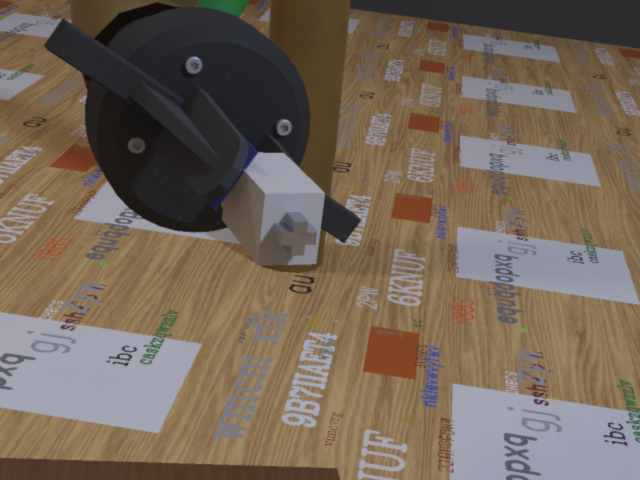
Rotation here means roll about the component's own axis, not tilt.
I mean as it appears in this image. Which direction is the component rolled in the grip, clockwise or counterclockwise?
counterclockwise
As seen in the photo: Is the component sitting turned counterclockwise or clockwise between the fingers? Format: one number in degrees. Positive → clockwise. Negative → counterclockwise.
-32
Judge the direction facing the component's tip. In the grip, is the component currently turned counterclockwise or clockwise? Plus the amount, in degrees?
32 deg counterclockwise
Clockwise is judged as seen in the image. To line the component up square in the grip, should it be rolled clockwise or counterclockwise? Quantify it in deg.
32 deg clockwise
